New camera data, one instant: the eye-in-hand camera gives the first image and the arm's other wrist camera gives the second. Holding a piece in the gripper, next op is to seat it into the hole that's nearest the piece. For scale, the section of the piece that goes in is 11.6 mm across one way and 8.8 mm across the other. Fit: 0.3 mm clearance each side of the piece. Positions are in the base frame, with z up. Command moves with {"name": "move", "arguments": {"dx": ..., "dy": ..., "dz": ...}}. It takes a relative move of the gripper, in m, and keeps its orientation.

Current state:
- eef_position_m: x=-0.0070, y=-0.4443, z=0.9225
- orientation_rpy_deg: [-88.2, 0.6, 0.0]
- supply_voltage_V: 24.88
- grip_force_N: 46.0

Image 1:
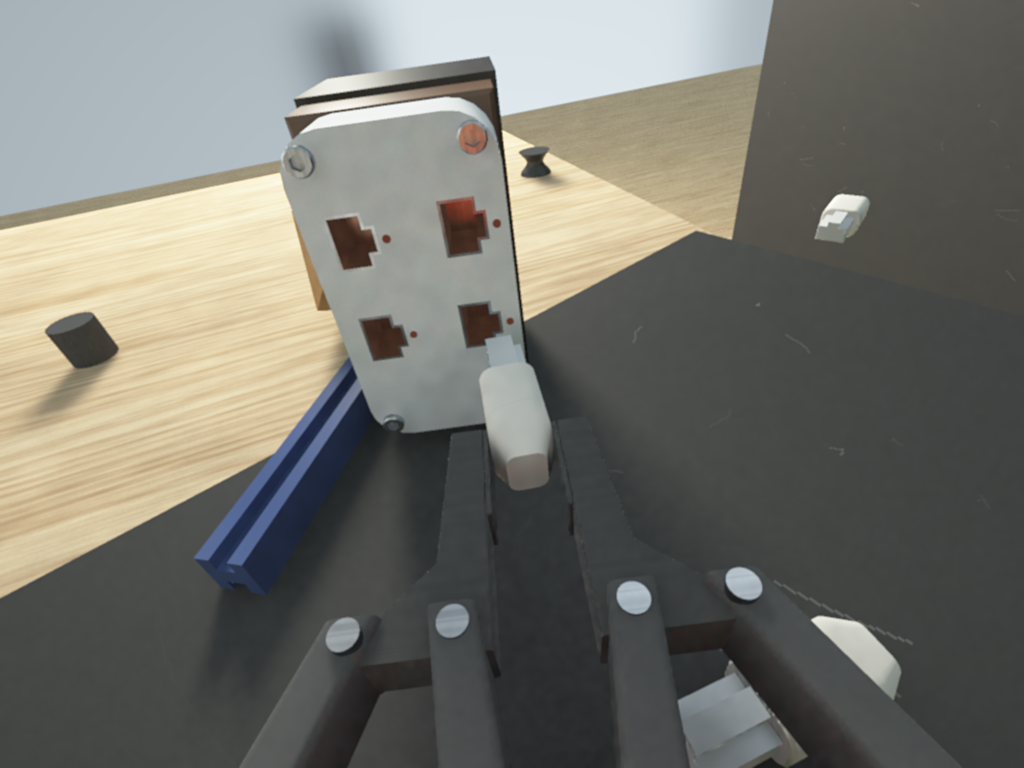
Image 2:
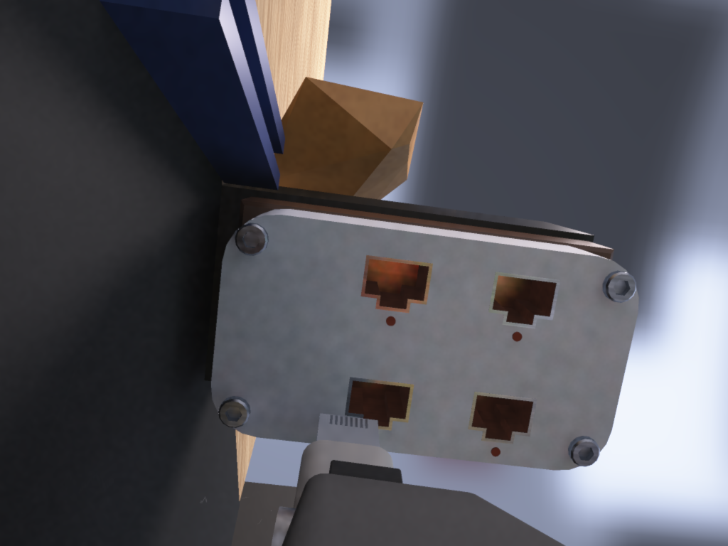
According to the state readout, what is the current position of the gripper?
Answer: x=-0.0070, y=-0.4443, z=0.9225
